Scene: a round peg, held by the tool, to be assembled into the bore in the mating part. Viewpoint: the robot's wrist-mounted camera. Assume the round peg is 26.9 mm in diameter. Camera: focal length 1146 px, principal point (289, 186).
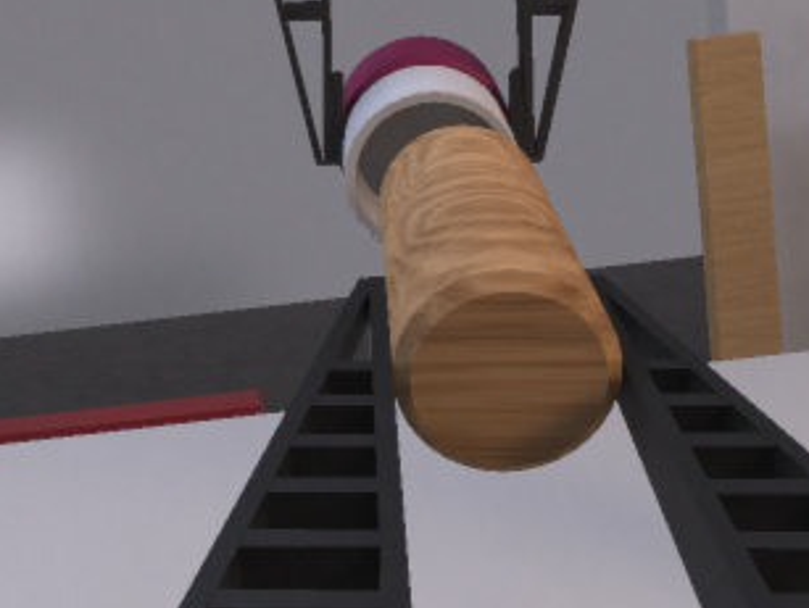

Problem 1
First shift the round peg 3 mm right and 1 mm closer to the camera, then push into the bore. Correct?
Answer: No. That move goes the wrong way. Shift the round peg 3 mm left and 1 mm closer to the camera. Then push it straight in.
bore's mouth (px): (432, 176)
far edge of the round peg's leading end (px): (473, 258)
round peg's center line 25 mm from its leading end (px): (473, 254)
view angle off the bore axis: 19 degrees
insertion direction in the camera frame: [0.05, -0.32, 0.95]
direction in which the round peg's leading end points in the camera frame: [0.05, -0.32, 0.95]
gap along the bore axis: 12 mm
